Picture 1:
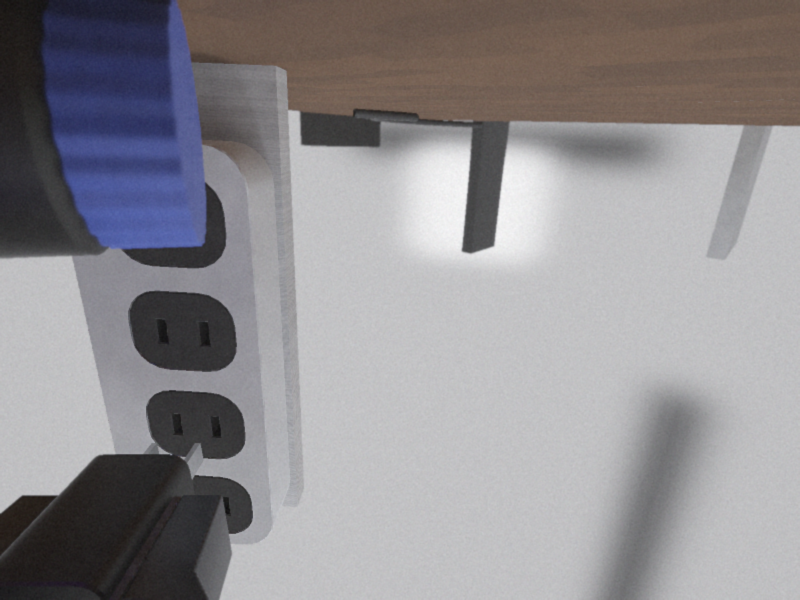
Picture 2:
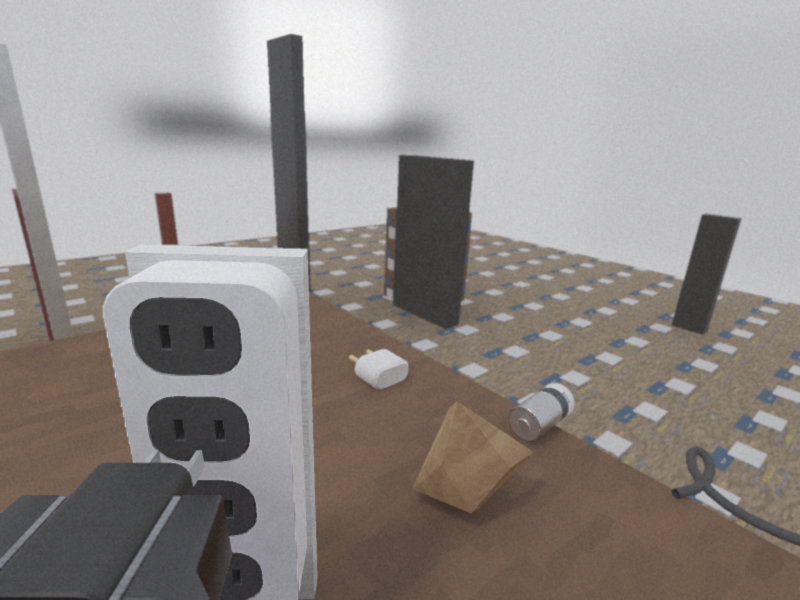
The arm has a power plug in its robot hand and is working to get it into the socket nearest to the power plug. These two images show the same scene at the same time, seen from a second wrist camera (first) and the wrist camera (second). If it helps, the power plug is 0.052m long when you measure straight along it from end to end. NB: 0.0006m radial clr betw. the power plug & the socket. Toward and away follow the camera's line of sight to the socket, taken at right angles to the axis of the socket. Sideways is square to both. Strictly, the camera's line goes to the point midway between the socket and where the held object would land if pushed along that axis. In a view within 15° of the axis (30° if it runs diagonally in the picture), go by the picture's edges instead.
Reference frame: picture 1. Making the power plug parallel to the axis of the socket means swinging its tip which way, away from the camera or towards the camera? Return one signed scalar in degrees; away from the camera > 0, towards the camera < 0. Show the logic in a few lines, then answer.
If it were straight, the power plug would be seen about 47° from end-on
It's seen about 45° from end-on
Its tail end leans 47 - 45 = 2° towards the camera, so its tip points away from the camera
=> -2
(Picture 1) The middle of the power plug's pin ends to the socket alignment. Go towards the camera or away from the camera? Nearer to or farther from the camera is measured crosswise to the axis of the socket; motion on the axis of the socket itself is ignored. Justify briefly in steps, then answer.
Picture 1: tip at (178, 450), socket at (195, 425)
Picture 2: tip at (180, 458), socket at (199, 430)
Let g be the gap along the axis, d the offset away from picture 1's camera, and s the offset to the right in picture 1
s ≈ 0.5 mm
In picture 1 it looks 8.2 mm out along the axis: 0.69 g + 0.72 d = 8.2
In picture 2 it looks 8.9 mm out along the axis: 0.66 g - 0.75 d - 0.07 s = 8.9
Solving: g = 12.7 mm, d = -0.8 mm
=> away
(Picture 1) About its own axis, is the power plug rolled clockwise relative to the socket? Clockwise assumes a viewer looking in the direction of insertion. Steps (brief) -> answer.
Across its tip, its midline runs from (154, 450) to (202, 450)
Matched to the socket, that would run from (154, 450) to (202, 451)
So it's rolled about 2° counterclockwise
=> no
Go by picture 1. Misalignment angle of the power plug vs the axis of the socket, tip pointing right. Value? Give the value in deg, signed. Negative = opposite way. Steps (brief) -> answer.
Tip at (178, 450)
30 mm back along its center line: (118, 536)
If it were straight, that would be at (112, 536)
The difference has a component of 5.0 px right
At about 4.41 px/mm, that's 5.0 / 4.41 = 1.1 mm
Its tail end leans asin(1.1 / 30) = 2° that way, so its tip points left
=> -2
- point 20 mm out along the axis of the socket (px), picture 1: (161, 469)
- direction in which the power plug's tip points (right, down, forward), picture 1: [0.00, -0.35, 0.94]
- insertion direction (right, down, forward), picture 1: [0.05, -0.35, 0.94]
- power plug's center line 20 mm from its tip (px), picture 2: (143, 511)
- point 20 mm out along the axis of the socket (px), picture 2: (172, 474)
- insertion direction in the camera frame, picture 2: [-0.05, -0.35, 0.94]
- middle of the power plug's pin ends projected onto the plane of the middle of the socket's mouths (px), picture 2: (196, 431)
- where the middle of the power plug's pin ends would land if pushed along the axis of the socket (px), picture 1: (198, 424)
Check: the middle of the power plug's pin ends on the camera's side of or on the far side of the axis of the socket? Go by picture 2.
far side
